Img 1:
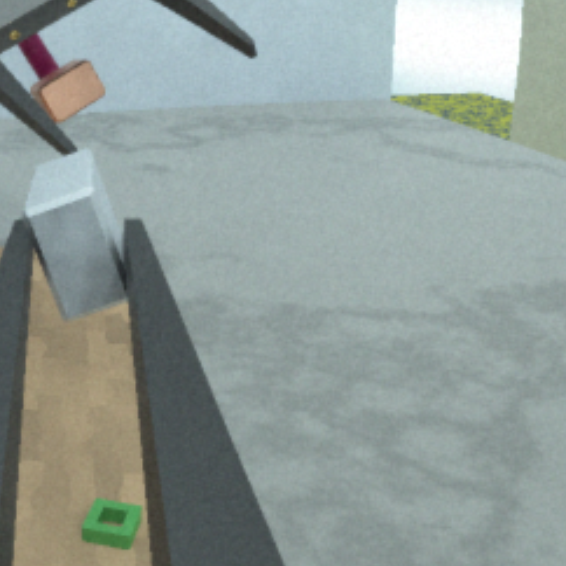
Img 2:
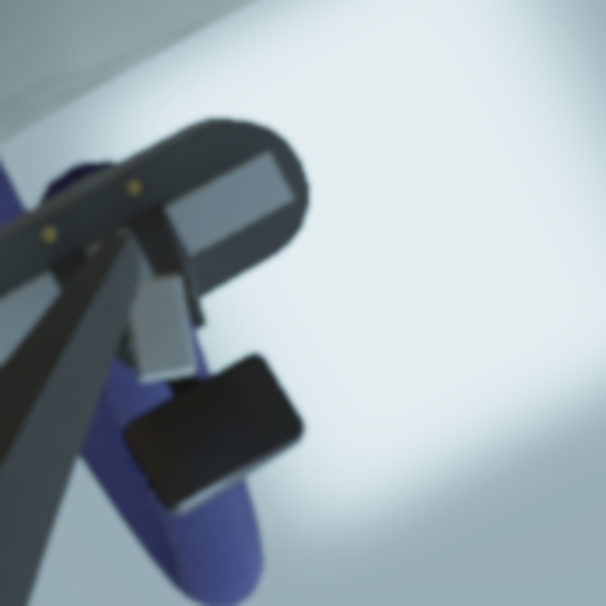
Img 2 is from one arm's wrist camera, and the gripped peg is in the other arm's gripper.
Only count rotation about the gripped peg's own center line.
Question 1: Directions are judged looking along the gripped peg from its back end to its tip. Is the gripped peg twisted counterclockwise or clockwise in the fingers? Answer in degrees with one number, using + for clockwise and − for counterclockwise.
-19.5
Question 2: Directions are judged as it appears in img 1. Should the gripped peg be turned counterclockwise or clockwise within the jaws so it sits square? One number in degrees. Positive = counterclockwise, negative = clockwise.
-19.5
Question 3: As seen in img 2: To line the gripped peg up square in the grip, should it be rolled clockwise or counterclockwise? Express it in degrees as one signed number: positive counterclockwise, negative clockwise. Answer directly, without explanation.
+19.5
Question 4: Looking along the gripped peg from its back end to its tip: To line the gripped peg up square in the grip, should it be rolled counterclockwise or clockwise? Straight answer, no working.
Clockwise
